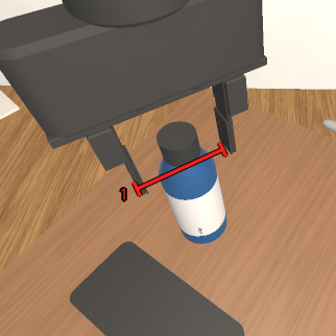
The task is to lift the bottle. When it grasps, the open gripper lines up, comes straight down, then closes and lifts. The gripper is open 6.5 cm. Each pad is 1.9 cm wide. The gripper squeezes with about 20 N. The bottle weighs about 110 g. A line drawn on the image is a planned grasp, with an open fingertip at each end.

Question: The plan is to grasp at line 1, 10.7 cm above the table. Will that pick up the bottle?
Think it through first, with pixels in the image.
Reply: Open fingertips: (137, 188) and (222, 149)
Way in: clear.
The fingers overlap it by 1.4 cm from their tips.
They only catch its edge, so the first finger pushes it aside.
Answer: No
